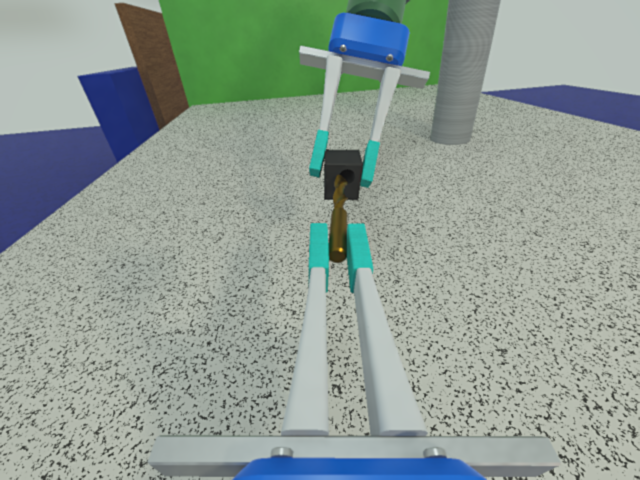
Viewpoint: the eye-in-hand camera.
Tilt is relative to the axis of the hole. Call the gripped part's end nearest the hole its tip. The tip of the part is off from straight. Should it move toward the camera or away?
toward
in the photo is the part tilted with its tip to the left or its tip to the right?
right
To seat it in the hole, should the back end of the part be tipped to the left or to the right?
right
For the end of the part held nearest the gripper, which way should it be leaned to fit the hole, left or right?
right
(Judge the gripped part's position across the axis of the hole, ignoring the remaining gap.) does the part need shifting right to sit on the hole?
yes
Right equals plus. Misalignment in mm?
-3.9 mm
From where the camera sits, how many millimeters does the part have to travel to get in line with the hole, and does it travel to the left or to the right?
3.9 mm, to the right
